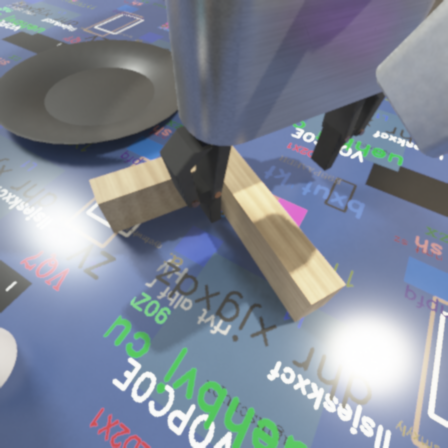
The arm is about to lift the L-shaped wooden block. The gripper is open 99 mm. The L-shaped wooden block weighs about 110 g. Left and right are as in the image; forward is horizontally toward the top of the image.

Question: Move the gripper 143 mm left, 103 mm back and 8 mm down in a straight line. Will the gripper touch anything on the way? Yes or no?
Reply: Yes
